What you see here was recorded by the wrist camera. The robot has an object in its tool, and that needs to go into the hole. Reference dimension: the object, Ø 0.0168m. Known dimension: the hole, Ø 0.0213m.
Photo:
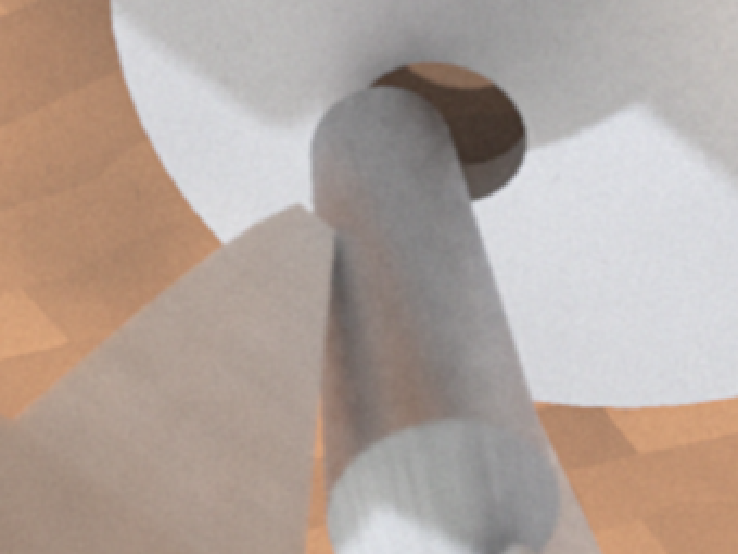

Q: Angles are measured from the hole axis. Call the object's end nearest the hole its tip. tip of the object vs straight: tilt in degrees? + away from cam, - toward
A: +15°

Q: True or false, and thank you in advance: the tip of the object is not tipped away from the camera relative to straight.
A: False

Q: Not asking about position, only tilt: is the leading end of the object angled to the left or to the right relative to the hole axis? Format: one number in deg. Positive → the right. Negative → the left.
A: -13

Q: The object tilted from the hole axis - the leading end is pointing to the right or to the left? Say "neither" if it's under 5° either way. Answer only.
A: left

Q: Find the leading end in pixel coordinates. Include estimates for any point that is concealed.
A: (381, 152)

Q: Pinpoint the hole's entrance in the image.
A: (439, 136)

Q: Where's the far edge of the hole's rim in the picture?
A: (418, 199)

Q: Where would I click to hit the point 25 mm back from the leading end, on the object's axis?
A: (401, 267)

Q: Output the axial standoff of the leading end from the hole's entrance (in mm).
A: 5.3

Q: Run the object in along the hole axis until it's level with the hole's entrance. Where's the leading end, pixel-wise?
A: (390, 126)

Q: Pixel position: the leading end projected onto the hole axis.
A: (432, 162)

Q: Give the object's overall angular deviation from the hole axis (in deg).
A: 20
